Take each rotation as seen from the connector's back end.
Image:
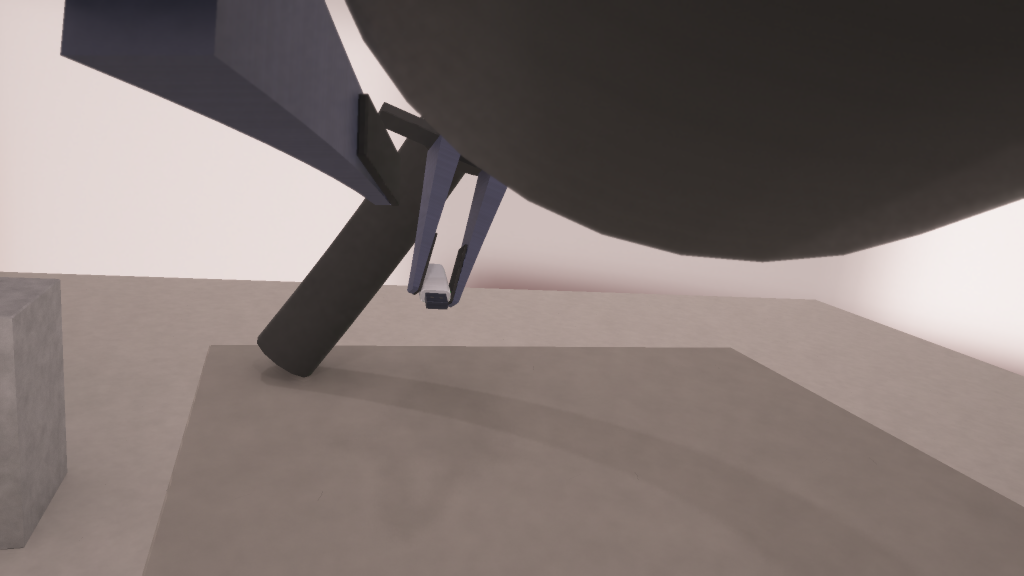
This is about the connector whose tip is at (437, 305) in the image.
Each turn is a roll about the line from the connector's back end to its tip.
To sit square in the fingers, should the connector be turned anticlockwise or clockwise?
Anticlockwise
